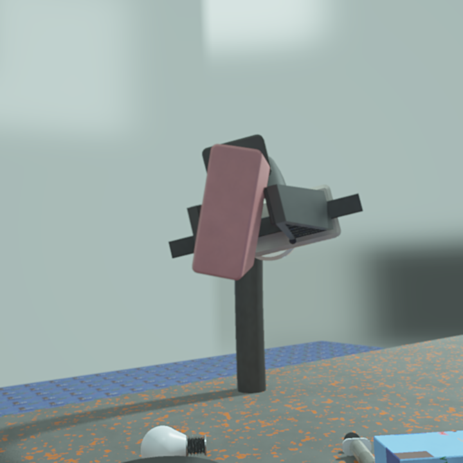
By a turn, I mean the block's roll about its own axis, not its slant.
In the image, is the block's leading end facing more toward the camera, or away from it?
toward
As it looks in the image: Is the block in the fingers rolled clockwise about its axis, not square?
yes
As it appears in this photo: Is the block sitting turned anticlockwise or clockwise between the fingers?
clockwise
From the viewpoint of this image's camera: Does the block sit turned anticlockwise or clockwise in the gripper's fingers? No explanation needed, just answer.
clockwise
